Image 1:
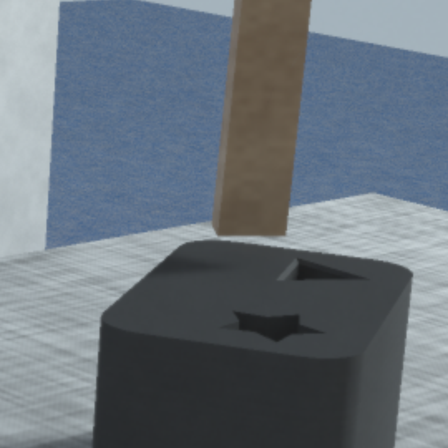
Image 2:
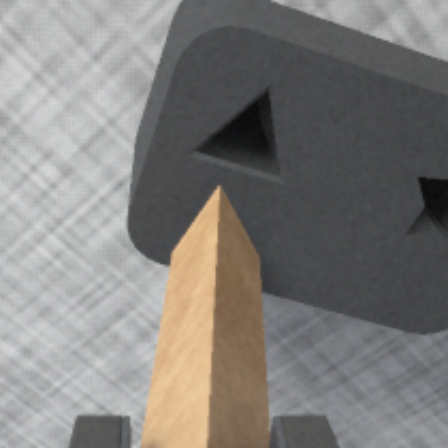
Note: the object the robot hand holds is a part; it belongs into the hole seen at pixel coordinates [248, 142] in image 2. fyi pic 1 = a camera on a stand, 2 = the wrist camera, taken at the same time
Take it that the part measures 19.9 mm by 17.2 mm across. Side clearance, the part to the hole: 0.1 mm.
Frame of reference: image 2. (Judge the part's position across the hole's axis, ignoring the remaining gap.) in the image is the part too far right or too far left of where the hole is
too far left
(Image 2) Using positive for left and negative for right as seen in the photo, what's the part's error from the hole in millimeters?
+10.6 mm
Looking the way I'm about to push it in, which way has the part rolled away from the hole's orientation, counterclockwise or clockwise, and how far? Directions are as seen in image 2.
Counterclockwise, 17.2°.
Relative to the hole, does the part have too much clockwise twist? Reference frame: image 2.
No.
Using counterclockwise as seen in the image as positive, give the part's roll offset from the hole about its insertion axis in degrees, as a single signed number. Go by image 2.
17.2
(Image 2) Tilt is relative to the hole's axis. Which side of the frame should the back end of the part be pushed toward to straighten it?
Right
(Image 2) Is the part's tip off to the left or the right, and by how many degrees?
The right, 4.5°
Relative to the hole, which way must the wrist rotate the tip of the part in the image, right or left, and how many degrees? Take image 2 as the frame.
Left, 4.5 degrees
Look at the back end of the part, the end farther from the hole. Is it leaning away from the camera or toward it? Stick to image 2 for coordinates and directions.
Toward it
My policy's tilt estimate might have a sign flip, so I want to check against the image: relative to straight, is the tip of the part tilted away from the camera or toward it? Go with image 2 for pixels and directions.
The tip is tilted away from the camera.
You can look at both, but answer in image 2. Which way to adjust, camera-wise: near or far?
Near.
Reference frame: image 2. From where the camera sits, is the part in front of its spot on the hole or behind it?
behind
